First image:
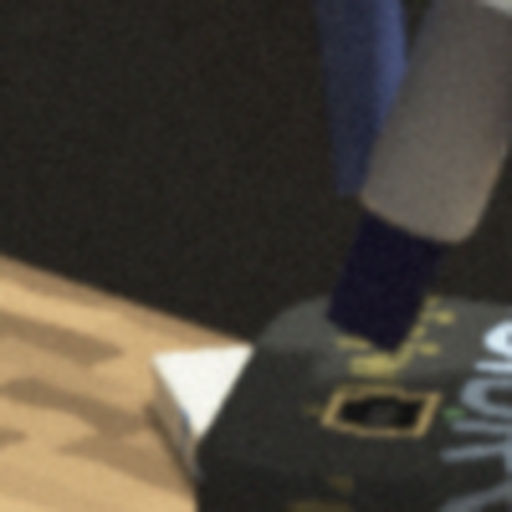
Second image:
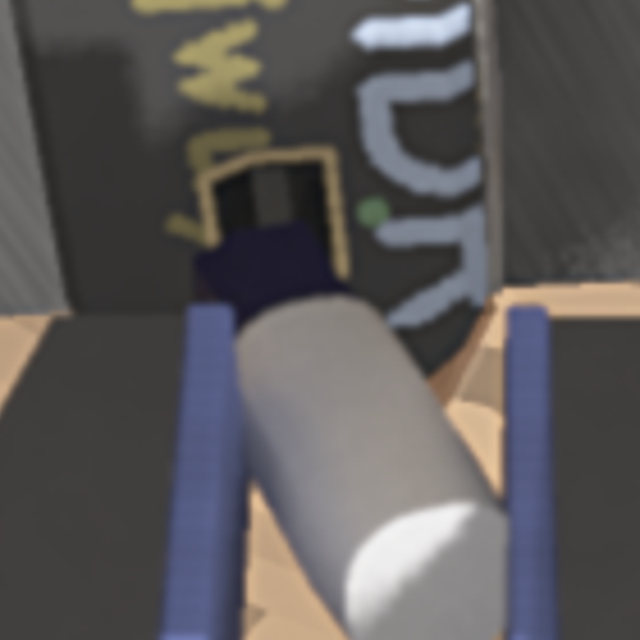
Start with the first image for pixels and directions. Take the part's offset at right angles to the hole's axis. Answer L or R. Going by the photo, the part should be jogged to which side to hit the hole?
R
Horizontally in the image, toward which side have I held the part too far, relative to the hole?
The left.
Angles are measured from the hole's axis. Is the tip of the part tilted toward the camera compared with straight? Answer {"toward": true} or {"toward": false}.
{"toward": false}
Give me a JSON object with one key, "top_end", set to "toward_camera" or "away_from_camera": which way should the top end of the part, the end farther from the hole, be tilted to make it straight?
{"top_end": "away_from_camera"}
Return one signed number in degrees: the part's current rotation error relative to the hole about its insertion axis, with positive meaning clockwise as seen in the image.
4
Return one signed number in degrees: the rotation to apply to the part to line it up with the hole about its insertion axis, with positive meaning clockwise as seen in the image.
-4
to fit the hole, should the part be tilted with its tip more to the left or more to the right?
right
